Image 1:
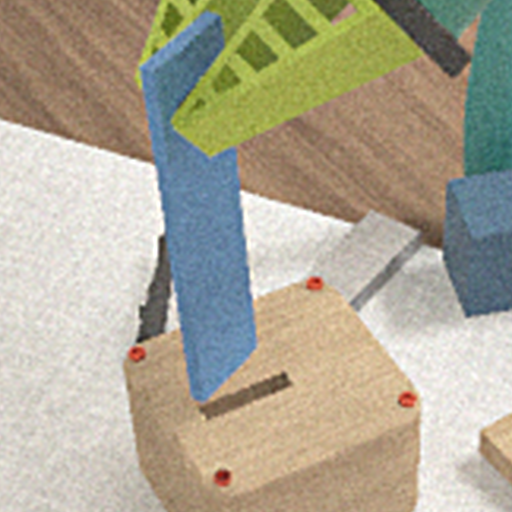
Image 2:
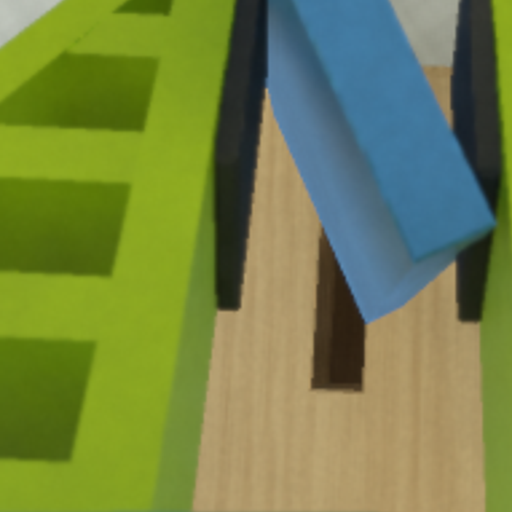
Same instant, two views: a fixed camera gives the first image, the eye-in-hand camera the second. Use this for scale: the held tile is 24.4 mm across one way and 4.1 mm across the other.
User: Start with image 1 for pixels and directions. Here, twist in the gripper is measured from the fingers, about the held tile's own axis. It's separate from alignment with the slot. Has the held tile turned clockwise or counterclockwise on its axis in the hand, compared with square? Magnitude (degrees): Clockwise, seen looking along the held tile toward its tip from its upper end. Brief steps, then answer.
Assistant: Across its tip, its midline runs from [218, 370] to [231, 375]
Square in the fingers, that would run from [221, 368] to [228, 377]
So it's rolled about 28° counterclockwise
Answer: 28 deg counterclockwise
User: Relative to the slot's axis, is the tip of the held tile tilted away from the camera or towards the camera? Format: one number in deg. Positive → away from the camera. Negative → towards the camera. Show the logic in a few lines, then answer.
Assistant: If it were straight, the held tile would be seen about 45° from end-on
It's seen about 47° from end-on
Its upper end leans 47 - 45 = 2° away from the camera, so its tip points towards the camera
Answer: -2
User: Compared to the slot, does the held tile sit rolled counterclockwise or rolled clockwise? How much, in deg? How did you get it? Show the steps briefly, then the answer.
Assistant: Across its tip, its midline runs from [218, 370] to [231, 375]
Matched to the slot, that would run from [221, 368] to [228, 377]
So it's rolled about 28° counterclockwise
Answer: 28 deg counterclockwise
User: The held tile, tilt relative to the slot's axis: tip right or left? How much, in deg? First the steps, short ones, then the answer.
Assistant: Tip at [224, 372]
50 mm back along its center line: [204, 217]
If it were straight, that would be at [211, 222]
The difference has a component of 6.3 px left
At about 4.19 px/mm, that's 6.3 / 4.19 = 1.5 mm
Its upper end leans asin(1.5 / 50) = 2° that way, so its tip points right
Answer: 2 deg right
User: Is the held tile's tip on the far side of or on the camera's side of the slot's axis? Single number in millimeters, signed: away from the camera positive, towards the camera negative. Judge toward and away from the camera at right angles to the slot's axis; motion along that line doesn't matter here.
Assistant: -2.8
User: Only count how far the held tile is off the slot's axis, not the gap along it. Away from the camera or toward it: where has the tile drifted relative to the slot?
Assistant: Toward it
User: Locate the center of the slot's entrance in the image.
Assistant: [245, 395]
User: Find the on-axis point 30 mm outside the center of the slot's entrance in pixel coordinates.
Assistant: [239, 312]
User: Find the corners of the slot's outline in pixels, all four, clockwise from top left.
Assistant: [197, 406], [283, 371], [293, 384], [207, 420]
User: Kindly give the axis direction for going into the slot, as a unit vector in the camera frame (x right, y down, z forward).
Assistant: [0.00, 0.58, 0.82]
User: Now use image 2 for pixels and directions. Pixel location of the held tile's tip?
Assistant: [336, 209]
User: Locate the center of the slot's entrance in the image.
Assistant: [342, 270]
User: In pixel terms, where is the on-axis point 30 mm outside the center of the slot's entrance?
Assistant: [328, 253]
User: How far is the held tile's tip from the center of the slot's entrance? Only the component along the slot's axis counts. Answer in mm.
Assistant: 11.7 mm
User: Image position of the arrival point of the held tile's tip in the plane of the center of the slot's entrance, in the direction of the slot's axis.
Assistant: [341, 219]
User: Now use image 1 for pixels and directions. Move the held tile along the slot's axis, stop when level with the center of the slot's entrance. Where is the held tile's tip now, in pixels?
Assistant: [227, 404]
